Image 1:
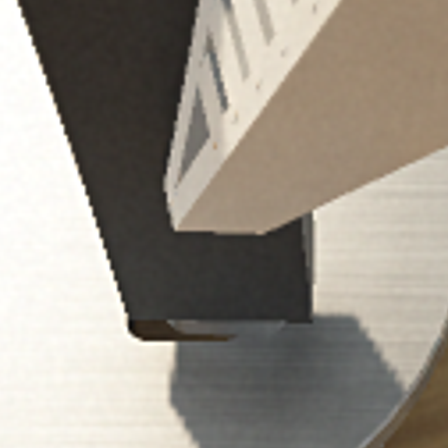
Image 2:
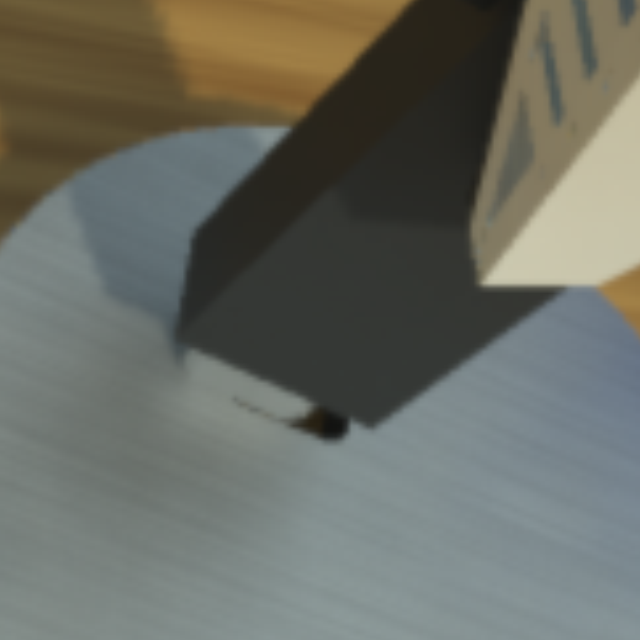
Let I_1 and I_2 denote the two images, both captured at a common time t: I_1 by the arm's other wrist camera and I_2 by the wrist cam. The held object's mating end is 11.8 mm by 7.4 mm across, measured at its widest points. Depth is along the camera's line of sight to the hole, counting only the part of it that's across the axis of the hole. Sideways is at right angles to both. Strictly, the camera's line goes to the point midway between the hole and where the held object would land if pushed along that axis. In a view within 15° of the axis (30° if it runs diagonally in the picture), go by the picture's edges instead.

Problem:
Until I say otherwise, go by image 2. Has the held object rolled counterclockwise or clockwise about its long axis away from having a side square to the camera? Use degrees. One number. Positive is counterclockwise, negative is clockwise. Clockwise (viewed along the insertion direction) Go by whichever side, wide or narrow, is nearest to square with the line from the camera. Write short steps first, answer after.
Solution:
Across its leading end, its midline runs from [184, 337] to [303, 391]
Square to the camera, that would run from [199, 311] to [290, 418]
So it's rolled about 32° counterclockwise
Answer: 32
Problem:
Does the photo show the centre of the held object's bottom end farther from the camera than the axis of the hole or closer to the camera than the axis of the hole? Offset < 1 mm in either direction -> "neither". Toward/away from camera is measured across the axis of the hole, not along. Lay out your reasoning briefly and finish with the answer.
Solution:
Image 2: leading end at [244, 365], hole at [288, 383]
Image 1: leading end at [228, 304], hole at [186, 307]
Let g be the gap along the axis, d the offset away from image 2's camera, and s the offset downward in image 2
s ≈ -3.4 mm
In image 2 it looks -1.8 mm out along the axis: 0.7 g + 0.71 d + 0.01 s = -1.8
In image 1 it looks -0.7 mm out along the axis: 0.53 g - 0.56 d + 0.64 s = -0.7
Solving: g = 0.1 mm, d = -2.6 mm
Answer: Closer
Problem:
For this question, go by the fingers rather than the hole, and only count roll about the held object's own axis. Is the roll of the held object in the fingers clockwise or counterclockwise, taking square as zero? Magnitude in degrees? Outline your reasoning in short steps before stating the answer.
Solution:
Across its leading end, its midline runs from [184, 337] to [303, 391]
Square in the fingers, that would run from [184, 351] to [303, 378]
So it's rolled about 13° clockwise
Answer: 13° clockwise
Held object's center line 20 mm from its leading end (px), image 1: [204, 189]
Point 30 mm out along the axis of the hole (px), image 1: [138, 124]
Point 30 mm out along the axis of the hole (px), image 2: [544, 172]
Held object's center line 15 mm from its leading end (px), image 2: [355, 267]
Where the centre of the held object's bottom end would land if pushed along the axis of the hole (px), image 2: [243, 366]
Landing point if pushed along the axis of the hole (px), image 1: [228, 305]
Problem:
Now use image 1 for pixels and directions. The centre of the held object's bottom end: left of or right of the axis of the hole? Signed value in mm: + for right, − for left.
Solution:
4.2
